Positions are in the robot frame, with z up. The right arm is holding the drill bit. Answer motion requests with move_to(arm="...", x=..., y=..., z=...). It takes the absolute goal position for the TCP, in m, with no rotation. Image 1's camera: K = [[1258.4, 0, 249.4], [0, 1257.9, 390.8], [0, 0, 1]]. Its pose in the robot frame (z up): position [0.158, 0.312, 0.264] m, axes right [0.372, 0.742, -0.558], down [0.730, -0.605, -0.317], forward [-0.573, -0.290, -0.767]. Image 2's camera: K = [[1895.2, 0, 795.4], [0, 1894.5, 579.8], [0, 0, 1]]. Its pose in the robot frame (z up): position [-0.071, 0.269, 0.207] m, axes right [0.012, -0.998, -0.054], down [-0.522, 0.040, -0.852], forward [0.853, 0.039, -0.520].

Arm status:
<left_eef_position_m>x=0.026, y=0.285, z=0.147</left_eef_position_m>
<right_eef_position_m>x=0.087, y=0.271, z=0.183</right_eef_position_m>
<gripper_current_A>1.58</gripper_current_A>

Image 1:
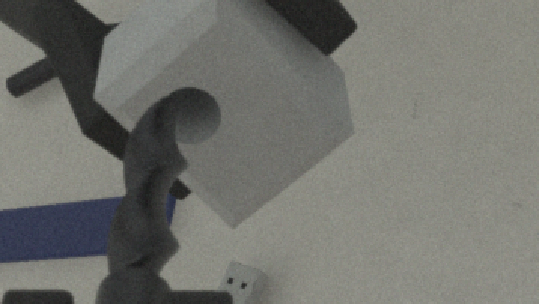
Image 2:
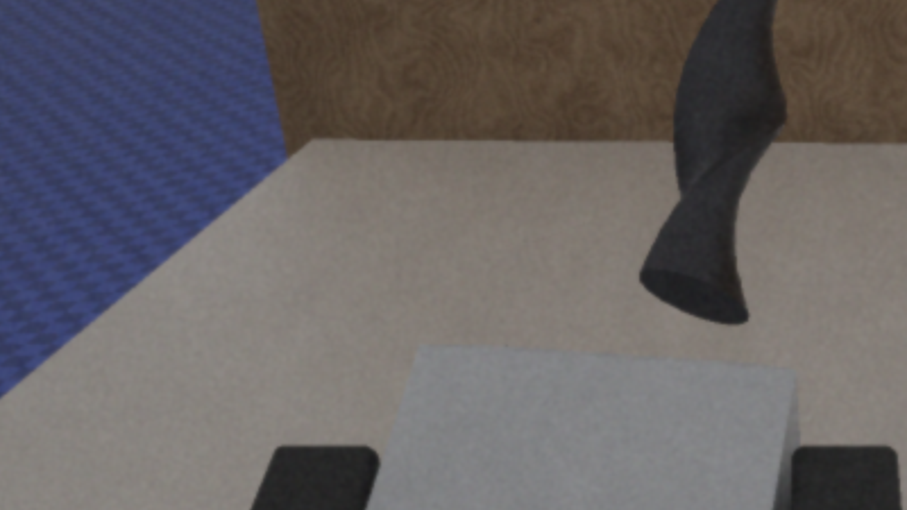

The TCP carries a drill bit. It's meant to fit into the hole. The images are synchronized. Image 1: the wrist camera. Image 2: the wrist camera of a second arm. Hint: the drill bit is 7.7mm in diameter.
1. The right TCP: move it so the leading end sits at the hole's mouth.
move_to(arm="right", x=0.082, y=0.273, z=0.176)
